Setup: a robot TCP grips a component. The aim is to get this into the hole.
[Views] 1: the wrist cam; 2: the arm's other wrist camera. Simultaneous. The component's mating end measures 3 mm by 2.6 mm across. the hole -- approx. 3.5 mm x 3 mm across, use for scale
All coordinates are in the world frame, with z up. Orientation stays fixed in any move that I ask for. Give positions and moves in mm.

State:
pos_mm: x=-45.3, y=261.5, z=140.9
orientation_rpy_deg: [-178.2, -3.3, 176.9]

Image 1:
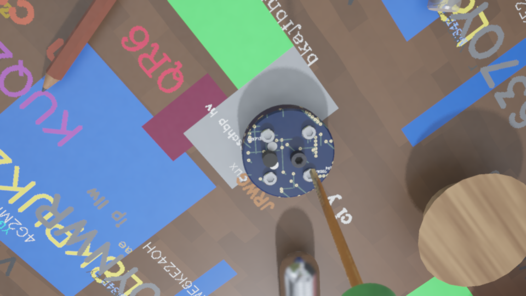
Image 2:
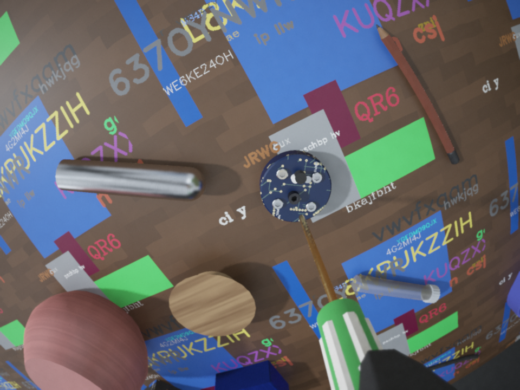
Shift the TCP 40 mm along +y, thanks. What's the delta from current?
x=0.0, y=40.0, z=0.0

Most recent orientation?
[-178.2, -3.3, 176.9]
